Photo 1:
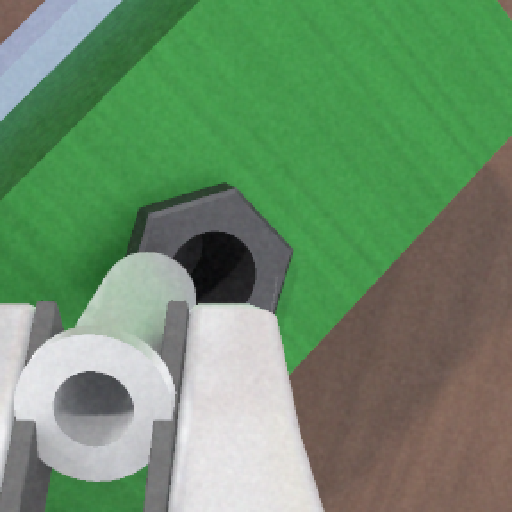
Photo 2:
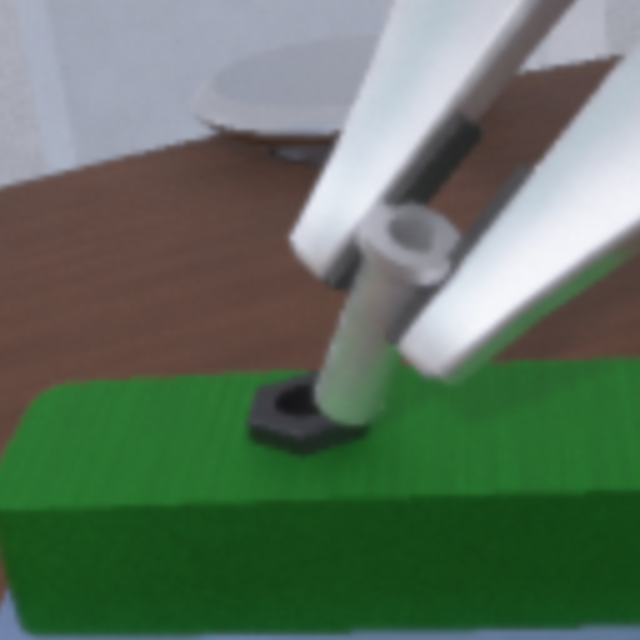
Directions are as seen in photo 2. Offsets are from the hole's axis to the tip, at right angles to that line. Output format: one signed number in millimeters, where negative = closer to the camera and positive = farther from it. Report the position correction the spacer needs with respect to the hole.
4.6
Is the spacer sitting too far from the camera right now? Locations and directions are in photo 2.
No
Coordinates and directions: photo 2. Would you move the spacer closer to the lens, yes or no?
No
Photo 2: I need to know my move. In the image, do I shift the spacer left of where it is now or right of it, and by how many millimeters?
Left of it, 4.8 mm
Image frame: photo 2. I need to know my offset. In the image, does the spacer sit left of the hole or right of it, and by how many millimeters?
Right of it, 4.8 mm
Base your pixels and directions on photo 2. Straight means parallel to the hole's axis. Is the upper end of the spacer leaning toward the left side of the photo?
No
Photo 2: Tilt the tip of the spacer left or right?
Right
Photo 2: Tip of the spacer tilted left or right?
Left
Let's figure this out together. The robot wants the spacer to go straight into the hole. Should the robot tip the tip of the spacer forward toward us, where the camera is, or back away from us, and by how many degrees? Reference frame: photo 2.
Forward toward us, 19 degrees.
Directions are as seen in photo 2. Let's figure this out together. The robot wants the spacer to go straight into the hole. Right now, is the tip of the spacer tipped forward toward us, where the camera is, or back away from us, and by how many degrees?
Back away from us, 19 degrees.
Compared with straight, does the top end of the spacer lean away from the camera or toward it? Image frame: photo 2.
toward
